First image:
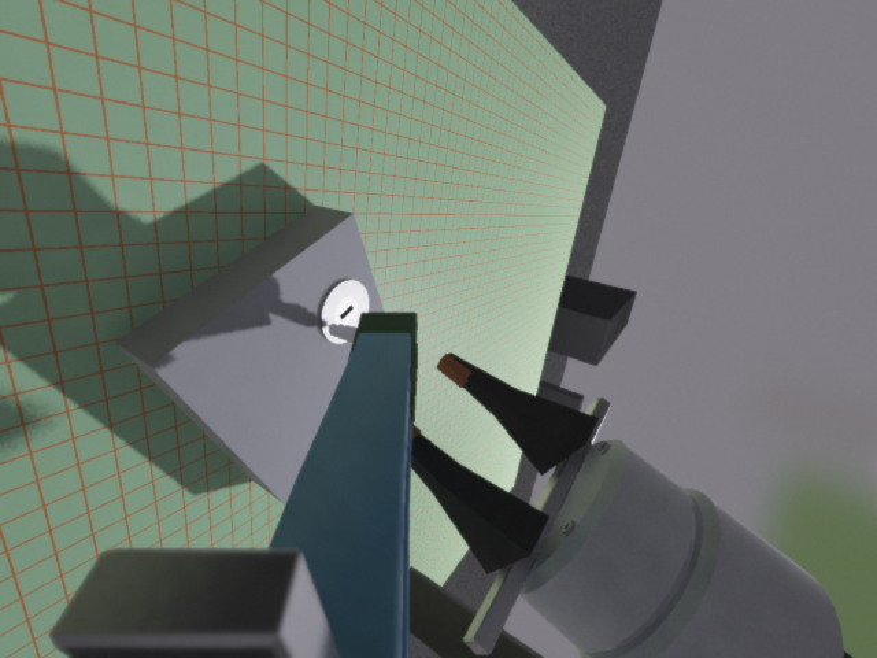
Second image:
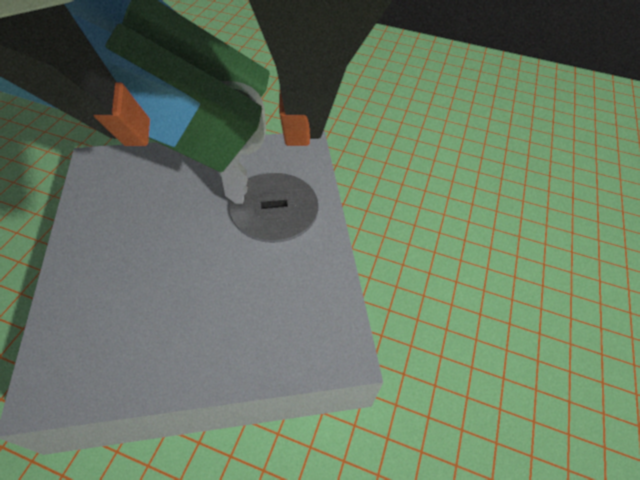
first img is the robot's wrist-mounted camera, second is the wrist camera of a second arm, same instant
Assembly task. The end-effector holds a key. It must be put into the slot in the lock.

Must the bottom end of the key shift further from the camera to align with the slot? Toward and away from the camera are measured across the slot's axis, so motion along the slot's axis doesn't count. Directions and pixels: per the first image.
yes
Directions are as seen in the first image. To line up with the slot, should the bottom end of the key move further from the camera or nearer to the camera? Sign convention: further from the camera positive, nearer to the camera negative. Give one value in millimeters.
7.5
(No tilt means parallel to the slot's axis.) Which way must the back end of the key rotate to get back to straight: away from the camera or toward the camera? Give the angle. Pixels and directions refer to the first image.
Away from the camera, 5°
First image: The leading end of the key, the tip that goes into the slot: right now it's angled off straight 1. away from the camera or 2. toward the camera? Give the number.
1
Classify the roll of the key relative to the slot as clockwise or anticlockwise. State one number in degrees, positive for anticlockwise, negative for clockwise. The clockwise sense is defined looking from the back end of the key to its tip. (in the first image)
-12
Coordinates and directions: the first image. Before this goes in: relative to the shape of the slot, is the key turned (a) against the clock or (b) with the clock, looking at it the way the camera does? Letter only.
b
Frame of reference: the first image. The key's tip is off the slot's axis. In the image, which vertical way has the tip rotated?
Down
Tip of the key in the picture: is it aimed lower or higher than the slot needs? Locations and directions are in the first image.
lower
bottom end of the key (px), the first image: (331, 326)
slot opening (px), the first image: (346, 312)
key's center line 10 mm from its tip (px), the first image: (347, 331)
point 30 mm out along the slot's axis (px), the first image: (400, 332)
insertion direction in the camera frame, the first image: [-0.84, -0.29, 0.47]
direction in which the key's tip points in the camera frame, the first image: [-0.82, -0.22, 0.53]
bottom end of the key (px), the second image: (239, 200)
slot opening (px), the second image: (274, 204)
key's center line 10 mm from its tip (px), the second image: (235, 176)
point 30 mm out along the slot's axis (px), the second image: (268, 131)
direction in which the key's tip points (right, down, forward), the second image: [-0.02, 0.66, 0.75]
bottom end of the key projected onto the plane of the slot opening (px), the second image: (240, 203)
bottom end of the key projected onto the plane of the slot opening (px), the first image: (328, 325)
